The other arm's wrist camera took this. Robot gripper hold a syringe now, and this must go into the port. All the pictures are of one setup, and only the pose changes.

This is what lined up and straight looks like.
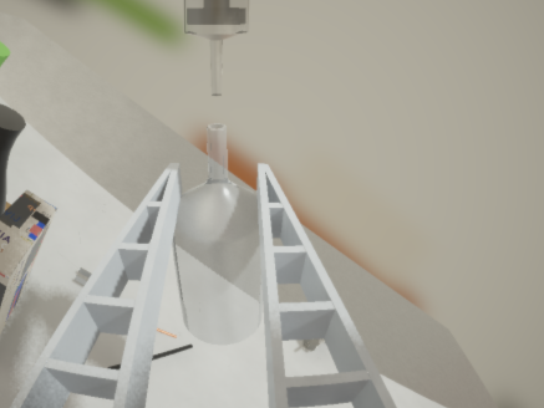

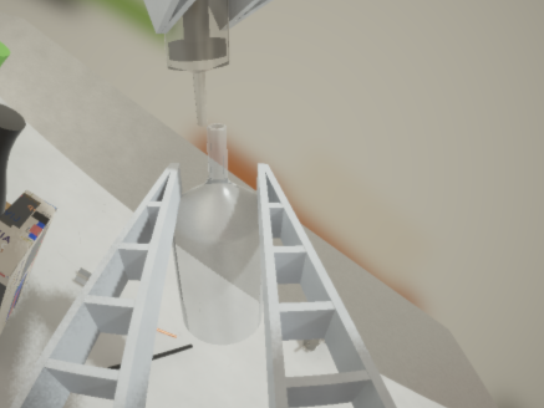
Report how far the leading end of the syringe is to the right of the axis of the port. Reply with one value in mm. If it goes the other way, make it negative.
-5.8

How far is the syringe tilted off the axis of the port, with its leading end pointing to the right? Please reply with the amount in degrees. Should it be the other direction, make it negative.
2

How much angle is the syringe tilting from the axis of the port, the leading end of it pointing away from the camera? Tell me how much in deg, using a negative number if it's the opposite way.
1
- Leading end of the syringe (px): (202, 124)
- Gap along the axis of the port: 0.6 mm

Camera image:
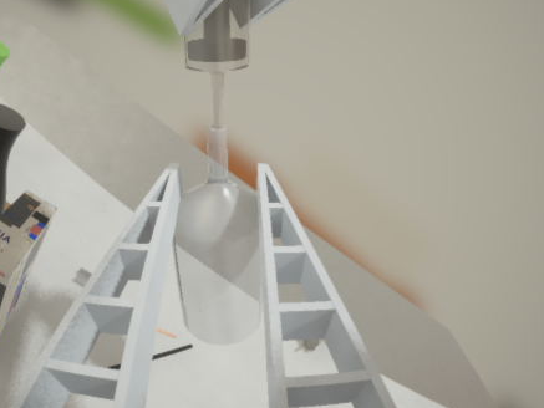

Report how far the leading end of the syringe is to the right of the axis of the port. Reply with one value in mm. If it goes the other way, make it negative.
0.8

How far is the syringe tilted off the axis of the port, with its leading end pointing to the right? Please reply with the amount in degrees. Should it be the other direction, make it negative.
1

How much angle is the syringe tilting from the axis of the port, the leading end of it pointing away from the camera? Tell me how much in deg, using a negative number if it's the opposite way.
2
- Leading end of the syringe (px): (218, 125)
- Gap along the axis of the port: 0.5 mm

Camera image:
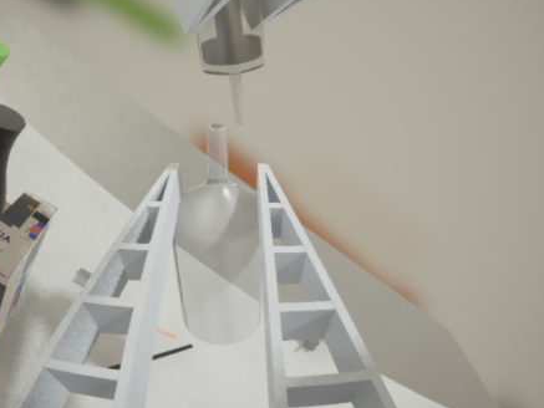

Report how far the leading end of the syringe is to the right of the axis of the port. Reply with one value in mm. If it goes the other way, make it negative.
9.5

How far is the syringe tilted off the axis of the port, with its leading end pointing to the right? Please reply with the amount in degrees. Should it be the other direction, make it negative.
7

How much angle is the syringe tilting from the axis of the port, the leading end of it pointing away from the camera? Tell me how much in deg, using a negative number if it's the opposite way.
7
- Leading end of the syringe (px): (240, 123)
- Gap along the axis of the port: 1.3 mm

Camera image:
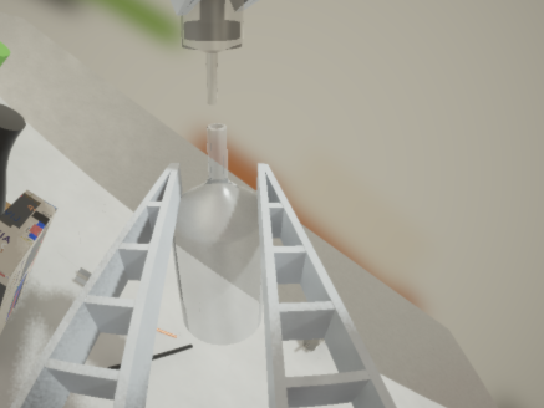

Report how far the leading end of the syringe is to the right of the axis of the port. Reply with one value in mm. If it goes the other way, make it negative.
-1.8

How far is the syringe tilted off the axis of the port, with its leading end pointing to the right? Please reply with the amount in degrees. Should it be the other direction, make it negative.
0

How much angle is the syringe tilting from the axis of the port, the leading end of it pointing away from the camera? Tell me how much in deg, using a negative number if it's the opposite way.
3
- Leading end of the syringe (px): (212, 103)
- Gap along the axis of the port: 7.3 mm

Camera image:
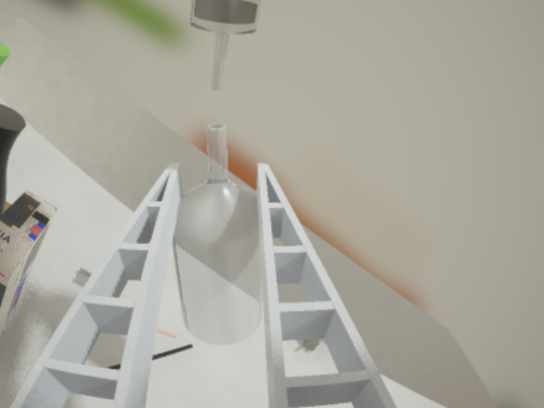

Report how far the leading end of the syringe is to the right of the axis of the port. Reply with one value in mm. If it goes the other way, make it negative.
0.0

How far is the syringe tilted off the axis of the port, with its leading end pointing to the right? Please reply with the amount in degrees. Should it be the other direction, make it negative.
-6

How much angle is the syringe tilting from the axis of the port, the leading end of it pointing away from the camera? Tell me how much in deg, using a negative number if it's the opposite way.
8
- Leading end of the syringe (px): (216, 88)
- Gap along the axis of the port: 15.7 mm

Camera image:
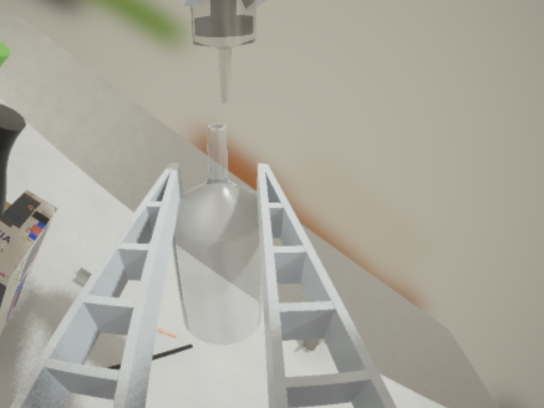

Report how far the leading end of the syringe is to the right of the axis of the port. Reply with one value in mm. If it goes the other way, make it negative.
3.8

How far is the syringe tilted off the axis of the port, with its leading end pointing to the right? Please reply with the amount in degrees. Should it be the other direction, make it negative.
2

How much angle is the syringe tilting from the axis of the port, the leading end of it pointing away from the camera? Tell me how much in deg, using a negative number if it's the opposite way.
4
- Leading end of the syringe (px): (226, 101)
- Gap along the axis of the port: 9.3 mm

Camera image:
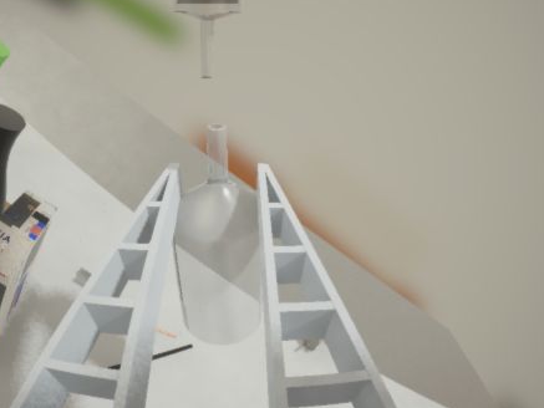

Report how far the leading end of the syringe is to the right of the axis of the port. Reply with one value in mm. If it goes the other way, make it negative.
-3.8

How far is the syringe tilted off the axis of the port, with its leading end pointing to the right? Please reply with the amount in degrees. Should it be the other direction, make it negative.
-1

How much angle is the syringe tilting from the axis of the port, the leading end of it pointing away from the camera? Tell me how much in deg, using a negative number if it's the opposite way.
2
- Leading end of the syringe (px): (206, 77)
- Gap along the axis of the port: 20.5 mm
